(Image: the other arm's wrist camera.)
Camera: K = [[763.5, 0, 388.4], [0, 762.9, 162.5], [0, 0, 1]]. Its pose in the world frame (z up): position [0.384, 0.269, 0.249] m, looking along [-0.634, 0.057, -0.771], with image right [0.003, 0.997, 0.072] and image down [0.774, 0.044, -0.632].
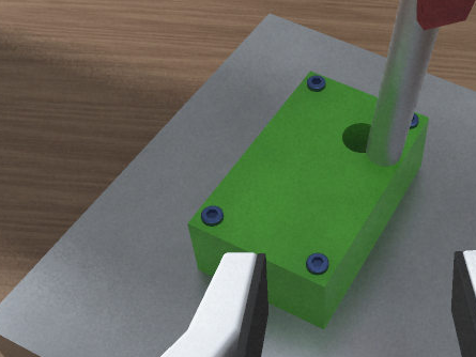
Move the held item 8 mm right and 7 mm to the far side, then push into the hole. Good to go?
No. That move goes the wrong way. Tilt the held item's tail end 5° left and 6° to the far side, pivoting on its lower end. Move the held item 8 mm left and 7 mm to the far side. Then push it straight in.

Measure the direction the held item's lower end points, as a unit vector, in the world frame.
[-0.11, -0.08, -0.99]

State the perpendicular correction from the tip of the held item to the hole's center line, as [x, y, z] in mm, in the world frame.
[-7.4, -7.4, 0.0]

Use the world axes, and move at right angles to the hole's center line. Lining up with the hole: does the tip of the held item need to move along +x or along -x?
-x

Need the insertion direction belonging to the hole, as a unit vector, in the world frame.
[0.00, 0.00, -1.00]
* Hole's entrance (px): (361, 137)
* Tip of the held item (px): (383, 151)
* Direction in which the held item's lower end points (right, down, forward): [-0.15, 0.54, 0.83]
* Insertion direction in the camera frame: [-0.07, 0.63, 0.77]
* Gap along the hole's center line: 2 mm
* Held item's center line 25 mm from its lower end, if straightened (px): (389, 99)
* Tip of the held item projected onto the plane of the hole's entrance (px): (383, 155)
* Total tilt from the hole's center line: 8°
